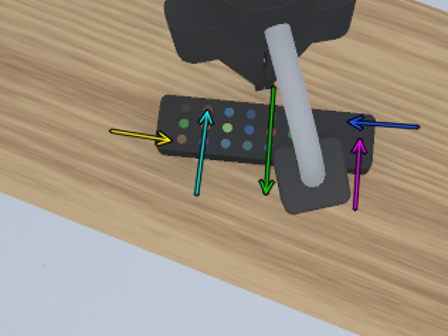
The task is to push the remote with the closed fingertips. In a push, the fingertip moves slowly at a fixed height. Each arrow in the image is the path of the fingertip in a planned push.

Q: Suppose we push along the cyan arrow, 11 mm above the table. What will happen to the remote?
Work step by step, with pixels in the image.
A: The push goes from (196, 194) to (207, 111).
In the image, it goes mostly up.
The center of mass is at (265, 134).
The push's line passes left of the center of mass.
Pushing up, left of the center of mass, turns it clockwise.
Answer: It slides, and turns clockwise by about 25° (seen from above).
